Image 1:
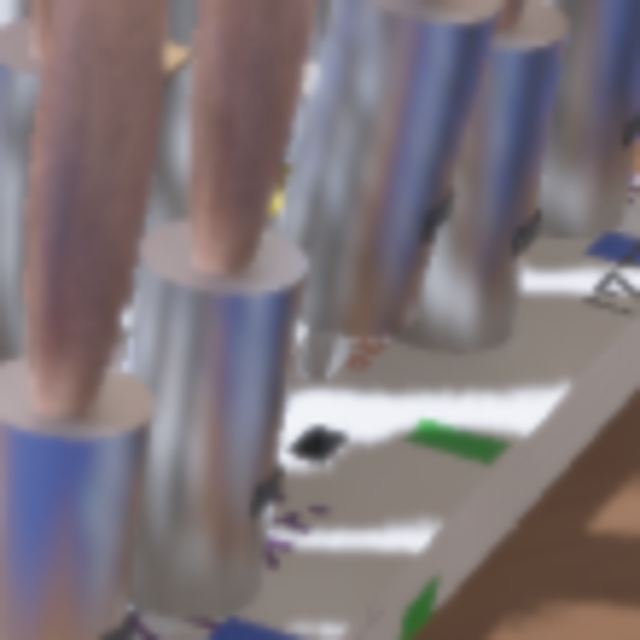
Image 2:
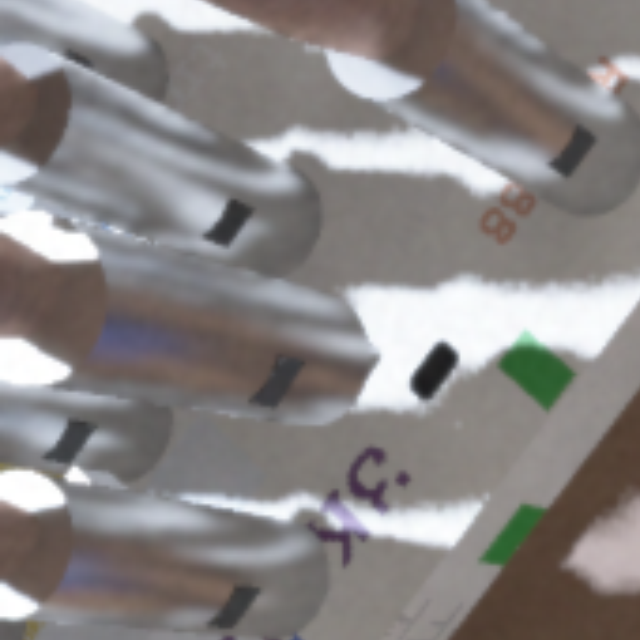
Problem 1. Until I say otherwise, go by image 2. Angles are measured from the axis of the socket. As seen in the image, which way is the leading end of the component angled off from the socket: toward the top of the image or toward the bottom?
top
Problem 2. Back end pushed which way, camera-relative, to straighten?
Away from the camera.
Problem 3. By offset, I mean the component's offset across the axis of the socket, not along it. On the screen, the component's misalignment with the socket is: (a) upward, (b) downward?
(b) downward
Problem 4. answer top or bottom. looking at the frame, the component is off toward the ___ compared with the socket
bottom
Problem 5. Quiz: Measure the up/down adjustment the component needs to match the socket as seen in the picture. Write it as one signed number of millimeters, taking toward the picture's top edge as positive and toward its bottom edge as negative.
+2 mm
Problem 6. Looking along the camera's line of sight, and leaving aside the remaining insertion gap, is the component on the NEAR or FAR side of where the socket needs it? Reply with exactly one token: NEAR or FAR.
FAR
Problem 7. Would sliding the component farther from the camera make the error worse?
Yes
